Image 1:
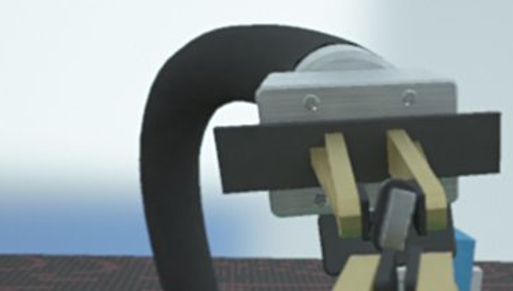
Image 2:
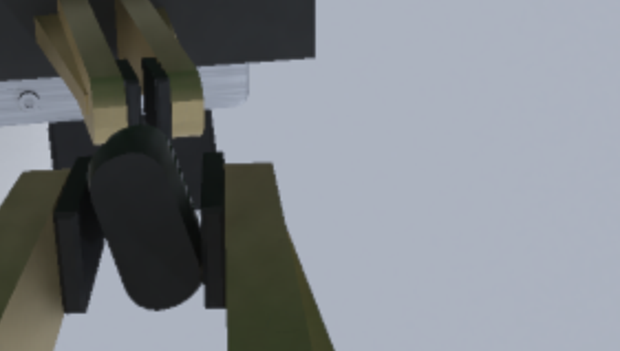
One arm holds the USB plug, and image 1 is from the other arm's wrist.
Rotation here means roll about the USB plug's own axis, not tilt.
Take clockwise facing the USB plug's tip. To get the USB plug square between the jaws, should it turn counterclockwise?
Yes

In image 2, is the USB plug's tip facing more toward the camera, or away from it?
Away
